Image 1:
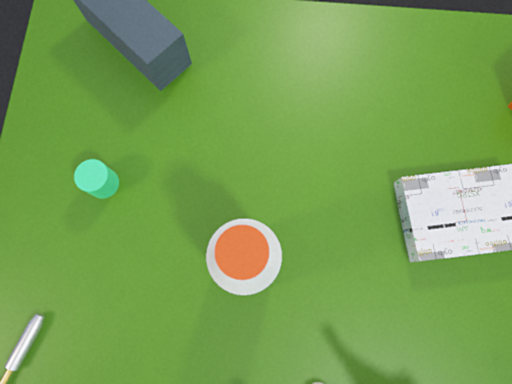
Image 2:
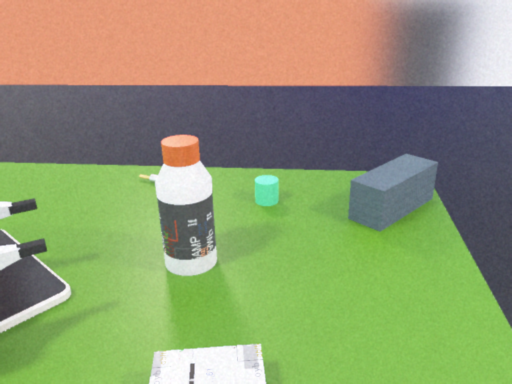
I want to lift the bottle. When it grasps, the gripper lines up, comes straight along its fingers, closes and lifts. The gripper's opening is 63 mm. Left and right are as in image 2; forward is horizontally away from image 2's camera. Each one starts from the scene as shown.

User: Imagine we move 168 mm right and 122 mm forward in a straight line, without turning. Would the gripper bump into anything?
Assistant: Yes.

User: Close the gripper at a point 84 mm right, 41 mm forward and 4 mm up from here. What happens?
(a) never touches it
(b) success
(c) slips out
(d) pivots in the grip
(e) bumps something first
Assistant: c

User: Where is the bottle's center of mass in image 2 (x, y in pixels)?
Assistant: (186, 211)
